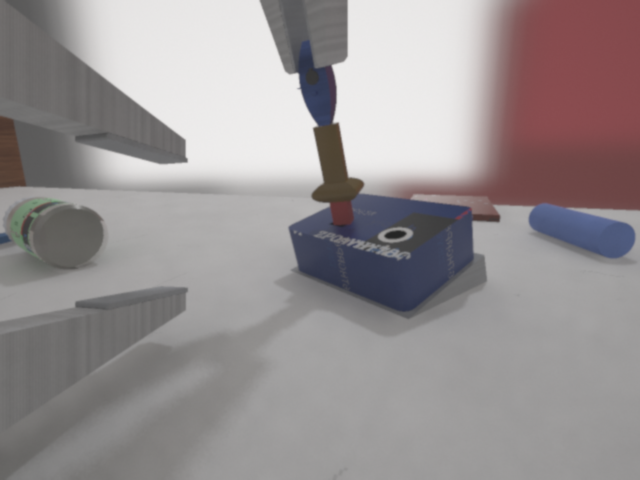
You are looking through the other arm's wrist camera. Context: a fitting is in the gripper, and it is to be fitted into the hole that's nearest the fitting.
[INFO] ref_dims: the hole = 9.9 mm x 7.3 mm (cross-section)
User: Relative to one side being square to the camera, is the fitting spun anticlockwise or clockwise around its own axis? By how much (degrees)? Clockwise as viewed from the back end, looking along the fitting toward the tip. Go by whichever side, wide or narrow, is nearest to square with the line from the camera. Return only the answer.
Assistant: 21° clockwise

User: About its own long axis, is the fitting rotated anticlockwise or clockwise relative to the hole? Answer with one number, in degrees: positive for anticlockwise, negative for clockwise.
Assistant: 28

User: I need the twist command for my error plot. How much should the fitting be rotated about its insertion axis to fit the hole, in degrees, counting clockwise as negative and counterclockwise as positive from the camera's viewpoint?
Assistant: -28°

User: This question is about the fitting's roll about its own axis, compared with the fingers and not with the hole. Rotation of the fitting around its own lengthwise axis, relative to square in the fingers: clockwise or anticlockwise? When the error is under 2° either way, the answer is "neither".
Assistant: anticlockwise
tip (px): (344, 222)
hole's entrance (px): (340, 223)
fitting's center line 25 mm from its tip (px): (334, 173)
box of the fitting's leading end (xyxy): [334, 219, 353, 225]
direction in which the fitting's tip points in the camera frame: [0.20, 0.90, 0.39]
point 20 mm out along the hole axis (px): (333, 184)
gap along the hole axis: 0.2 mm
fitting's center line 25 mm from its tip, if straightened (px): (334, 173)
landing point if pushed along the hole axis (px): (344, 222)
